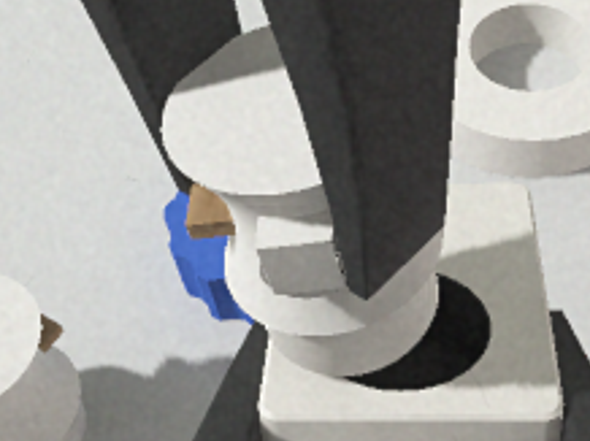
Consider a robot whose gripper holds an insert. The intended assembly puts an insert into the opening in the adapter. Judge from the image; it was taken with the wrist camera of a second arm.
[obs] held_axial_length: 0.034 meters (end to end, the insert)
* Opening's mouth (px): (401, 325)
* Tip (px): (353, 305)
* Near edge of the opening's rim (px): (404, 389)
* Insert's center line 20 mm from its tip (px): (317, 195)
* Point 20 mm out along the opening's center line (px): (400, 193)
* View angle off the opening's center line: 47°
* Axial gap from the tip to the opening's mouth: 3.7 mm
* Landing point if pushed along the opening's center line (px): (354, 327)
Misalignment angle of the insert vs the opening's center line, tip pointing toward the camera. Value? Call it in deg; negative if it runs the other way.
-12
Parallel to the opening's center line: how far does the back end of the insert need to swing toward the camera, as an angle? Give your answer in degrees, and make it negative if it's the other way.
-12
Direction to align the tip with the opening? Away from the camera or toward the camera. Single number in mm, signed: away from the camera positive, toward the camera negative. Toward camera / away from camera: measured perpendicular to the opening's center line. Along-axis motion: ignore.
0.2
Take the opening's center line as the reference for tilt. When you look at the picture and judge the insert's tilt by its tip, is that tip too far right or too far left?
The tip is too far right.
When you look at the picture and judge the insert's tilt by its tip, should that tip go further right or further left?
The tip should go further left.
